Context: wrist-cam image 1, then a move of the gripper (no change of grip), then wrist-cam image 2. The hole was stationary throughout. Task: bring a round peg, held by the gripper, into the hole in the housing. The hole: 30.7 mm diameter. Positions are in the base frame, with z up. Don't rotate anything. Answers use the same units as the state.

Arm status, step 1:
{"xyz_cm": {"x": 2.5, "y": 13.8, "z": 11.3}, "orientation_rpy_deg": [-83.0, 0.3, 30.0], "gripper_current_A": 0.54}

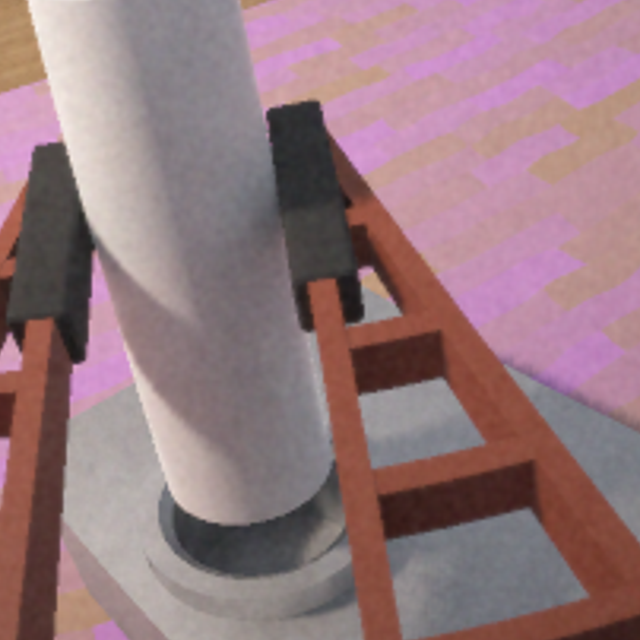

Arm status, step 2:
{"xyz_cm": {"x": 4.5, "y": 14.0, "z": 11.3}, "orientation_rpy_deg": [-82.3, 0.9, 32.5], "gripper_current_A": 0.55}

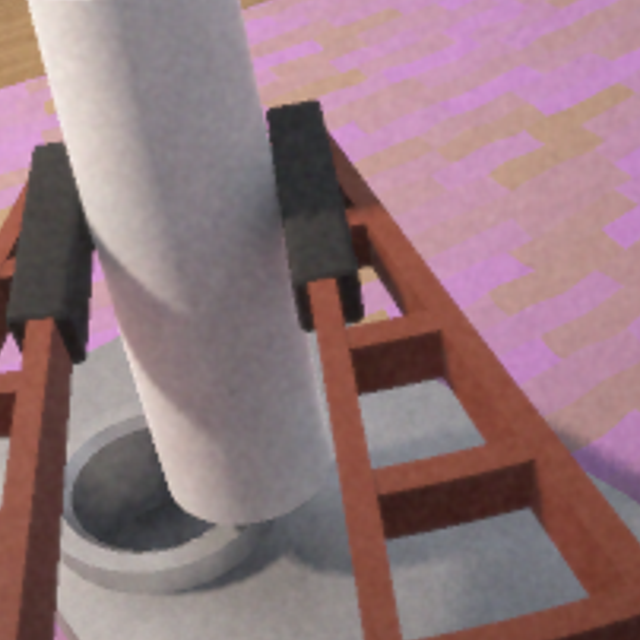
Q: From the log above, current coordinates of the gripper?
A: {"x": 4.5, "y": 14.0, "z": 11.3}
